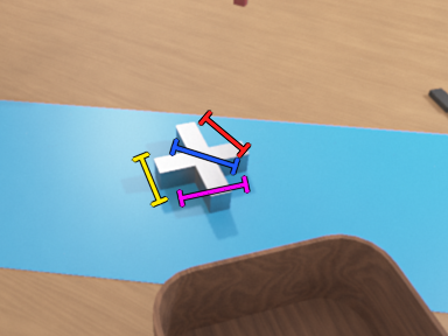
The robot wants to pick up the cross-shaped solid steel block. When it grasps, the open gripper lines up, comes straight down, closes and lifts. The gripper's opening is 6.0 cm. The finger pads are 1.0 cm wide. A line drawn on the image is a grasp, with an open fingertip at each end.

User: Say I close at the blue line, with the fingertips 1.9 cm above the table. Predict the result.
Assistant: It's held firmly, and lifts cleanly.
